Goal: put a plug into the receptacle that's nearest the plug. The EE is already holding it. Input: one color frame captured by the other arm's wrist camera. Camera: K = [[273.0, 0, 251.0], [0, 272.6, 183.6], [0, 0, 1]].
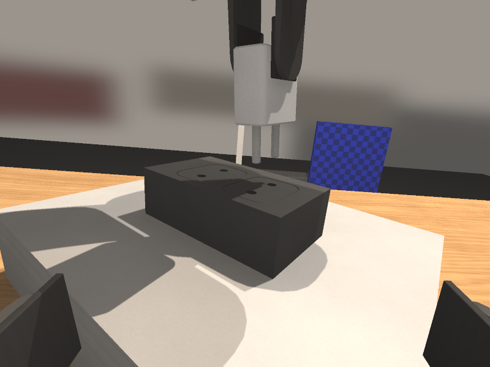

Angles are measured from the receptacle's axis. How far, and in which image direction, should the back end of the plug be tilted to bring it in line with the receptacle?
5° to the right
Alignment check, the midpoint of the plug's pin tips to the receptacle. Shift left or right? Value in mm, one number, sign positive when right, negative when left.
-0.5
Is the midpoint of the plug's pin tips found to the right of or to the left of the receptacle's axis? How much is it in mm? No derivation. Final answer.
Right, 0.5 mm
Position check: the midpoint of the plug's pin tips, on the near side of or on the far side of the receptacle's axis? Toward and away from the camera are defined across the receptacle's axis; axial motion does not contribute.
Far side
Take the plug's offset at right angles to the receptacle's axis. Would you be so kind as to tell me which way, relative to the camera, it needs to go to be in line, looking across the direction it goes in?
Toward the camera
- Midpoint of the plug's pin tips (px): [266, 159]
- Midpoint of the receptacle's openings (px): [262, 188]
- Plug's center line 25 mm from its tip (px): [266, 111]
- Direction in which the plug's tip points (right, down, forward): [0.00, 0.96, 0.29]
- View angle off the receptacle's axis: 71°
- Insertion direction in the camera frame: [-0.09, 0.95, 0.31]
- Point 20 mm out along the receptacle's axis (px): [265, 151]
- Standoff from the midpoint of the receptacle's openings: 14.3 mm
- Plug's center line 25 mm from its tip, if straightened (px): [271, 111]
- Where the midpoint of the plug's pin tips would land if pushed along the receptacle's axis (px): [263, 185]
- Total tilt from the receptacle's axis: 5°
